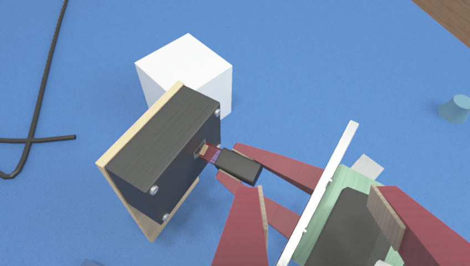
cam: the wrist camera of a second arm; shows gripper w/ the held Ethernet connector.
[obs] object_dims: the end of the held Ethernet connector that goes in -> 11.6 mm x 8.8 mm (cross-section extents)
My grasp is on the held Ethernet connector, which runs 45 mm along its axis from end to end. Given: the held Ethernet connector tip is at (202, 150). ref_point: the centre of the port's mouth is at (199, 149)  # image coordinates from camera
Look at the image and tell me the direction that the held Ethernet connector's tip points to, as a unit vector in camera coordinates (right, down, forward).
[-0.87, -0.38, 0.30]
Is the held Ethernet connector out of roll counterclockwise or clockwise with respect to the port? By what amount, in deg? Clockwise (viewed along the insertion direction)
Can't tell exactly from this view: probably between 8° clockwise and 22° counterclockwise. A closer look or another angle would help.
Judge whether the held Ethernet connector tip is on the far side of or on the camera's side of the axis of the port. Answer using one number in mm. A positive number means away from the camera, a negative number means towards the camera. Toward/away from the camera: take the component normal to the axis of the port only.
-0.7
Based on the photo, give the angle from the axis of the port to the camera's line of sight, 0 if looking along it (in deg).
70°
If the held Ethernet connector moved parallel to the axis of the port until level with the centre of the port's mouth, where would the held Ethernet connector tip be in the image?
(199, 148)
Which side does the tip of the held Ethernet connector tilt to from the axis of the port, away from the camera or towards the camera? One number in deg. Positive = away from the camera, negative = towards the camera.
2
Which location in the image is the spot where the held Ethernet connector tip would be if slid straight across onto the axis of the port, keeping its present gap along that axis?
(202, 150)
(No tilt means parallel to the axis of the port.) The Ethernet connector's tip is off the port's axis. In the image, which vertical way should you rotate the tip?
Up
